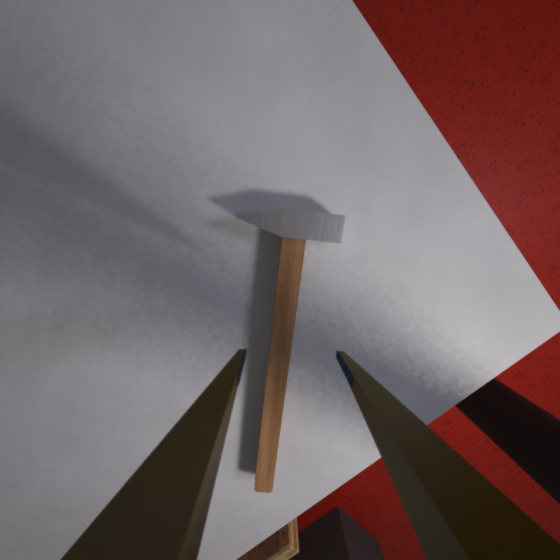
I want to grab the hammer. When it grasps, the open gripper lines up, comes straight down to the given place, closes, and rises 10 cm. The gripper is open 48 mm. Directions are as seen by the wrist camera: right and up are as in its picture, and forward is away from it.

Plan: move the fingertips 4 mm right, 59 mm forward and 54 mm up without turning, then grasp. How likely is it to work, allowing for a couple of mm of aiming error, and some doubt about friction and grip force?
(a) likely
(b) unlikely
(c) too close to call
a

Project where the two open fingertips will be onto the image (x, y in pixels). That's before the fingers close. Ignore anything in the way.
(263, 260) and (321, 262)
